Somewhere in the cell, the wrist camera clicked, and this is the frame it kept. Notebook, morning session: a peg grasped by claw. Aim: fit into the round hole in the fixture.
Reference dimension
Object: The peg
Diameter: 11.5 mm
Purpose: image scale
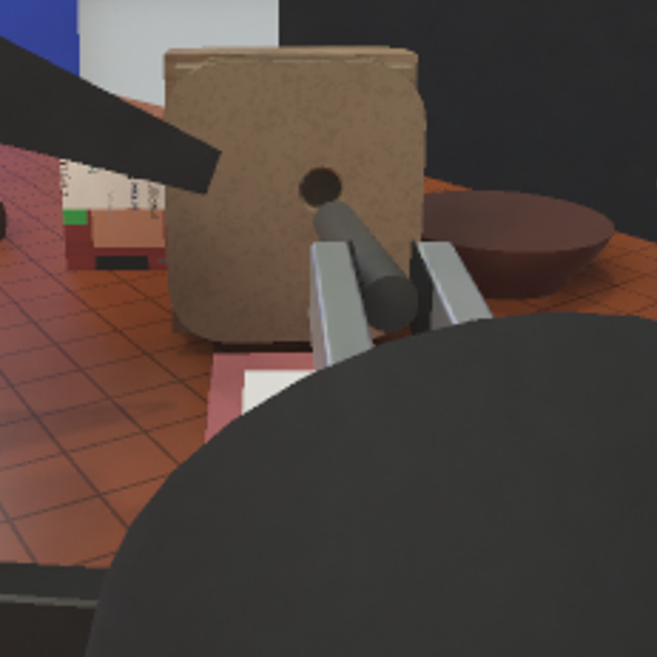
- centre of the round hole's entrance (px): [321, 190]
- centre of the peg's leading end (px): [334, 222]
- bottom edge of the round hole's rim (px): [321, 210]
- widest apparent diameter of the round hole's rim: 41 px
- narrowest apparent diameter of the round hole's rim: 40 px
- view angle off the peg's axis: 16 degrees
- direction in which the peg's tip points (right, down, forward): [-0.09, -0.24, 0.97]
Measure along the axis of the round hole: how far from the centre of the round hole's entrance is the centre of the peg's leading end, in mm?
Hard to tell when looking along the axis: roughly 32 to 60 mm. A look from the side would settle it.
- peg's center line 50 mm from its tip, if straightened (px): [360, 286]
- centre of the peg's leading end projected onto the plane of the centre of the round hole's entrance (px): [322, 190]
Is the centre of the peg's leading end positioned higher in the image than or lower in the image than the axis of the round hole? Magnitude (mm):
0.0 mm
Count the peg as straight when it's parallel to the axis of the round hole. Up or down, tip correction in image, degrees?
Up 2°
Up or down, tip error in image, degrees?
Down 2°
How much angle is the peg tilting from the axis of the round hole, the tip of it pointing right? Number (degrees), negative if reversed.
-3
